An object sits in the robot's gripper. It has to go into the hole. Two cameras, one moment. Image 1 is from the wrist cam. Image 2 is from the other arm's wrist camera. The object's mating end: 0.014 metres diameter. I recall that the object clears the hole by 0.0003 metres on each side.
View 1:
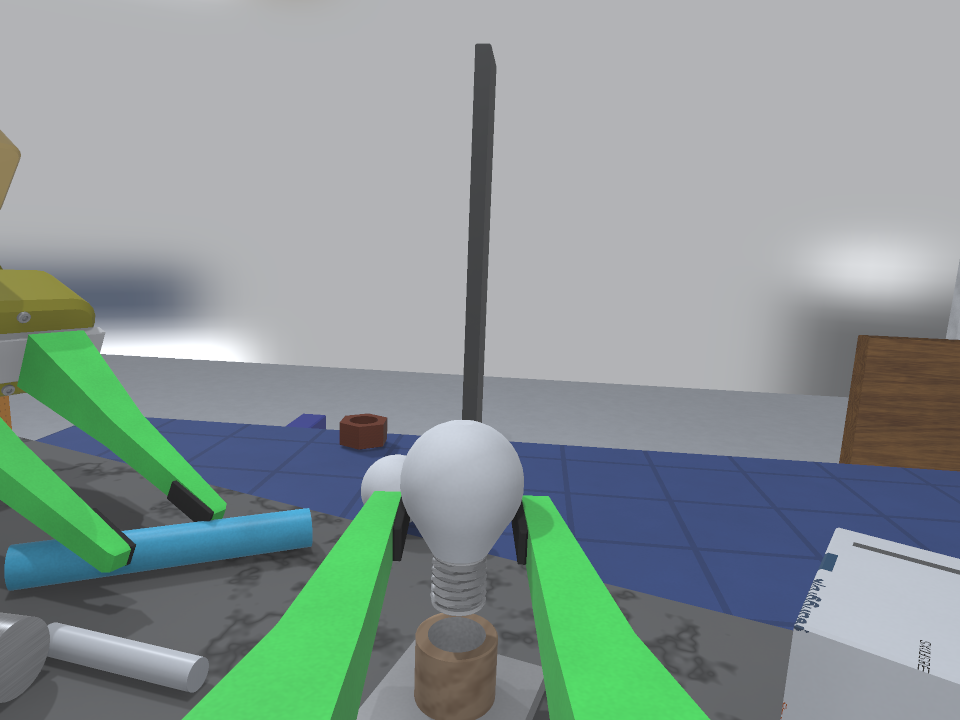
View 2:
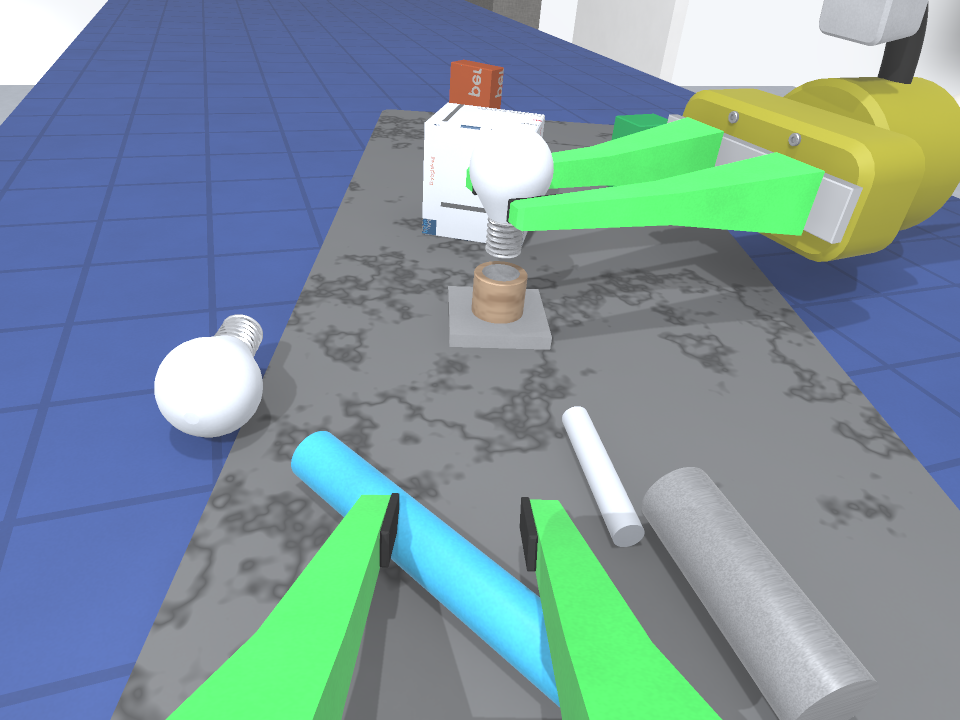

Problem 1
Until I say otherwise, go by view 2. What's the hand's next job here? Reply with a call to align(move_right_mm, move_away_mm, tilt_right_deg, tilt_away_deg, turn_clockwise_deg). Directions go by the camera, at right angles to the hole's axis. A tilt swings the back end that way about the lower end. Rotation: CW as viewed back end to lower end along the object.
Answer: align(0.0, 0.0, 0, 0, 0)
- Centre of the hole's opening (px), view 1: (456, 633)
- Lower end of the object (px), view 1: (458, 601)
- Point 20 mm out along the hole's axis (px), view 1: (459, 560)
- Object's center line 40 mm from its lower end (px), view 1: (463, 447)
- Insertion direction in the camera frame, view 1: [-0.04, 0.98, 0.18]
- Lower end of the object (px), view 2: (503, 251)
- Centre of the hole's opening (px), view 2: (501, 272)
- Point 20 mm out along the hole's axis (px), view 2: (505, 223)
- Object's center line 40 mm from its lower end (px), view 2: (513, 144)
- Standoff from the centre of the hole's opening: 9 mm
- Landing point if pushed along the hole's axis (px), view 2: (501, 272)
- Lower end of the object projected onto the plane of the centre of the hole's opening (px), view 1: (456, 633)

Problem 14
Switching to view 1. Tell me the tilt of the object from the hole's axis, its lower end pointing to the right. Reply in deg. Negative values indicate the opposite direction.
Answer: 0

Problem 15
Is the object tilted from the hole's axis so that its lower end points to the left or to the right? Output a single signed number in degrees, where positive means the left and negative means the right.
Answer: 0
